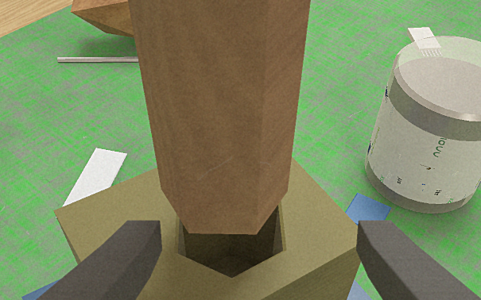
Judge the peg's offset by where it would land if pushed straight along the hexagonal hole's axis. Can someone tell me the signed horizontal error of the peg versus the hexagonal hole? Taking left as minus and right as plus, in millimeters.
-1.6 mm

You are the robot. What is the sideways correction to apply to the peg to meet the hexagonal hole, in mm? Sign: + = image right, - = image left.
+1.6 mm

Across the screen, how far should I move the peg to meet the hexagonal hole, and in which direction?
1.6 mm to the right

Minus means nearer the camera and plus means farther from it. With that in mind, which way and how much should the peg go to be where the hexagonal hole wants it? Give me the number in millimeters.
+1.1 mm
